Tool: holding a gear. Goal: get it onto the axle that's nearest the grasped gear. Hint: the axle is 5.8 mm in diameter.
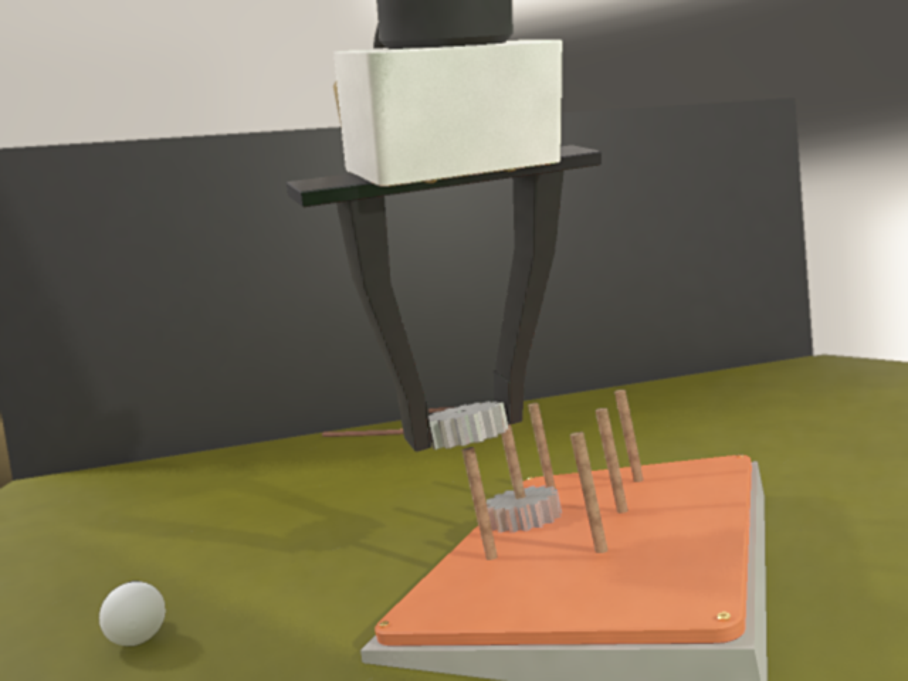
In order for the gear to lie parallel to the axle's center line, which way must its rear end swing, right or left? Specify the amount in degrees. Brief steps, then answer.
Leading end at (466, 437)
10 mm back along its center line: (462, 416)
If it were straight, that would be at (462, 416)
The difference has a component of 0.0 px right
At about 2.12 px/mm, that's 0.0 / 2.12 = 0.0 mm
Its rear end leans asin(0.0 / 10) = 0° that way
Final answer: 0°
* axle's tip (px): (467, 448)
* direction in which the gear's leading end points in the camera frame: [0.21, 0.98, 0.04]
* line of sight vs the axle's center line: 80°
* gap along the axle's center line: 5.2 mm
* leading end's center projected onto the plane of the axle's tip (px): (468, 447)
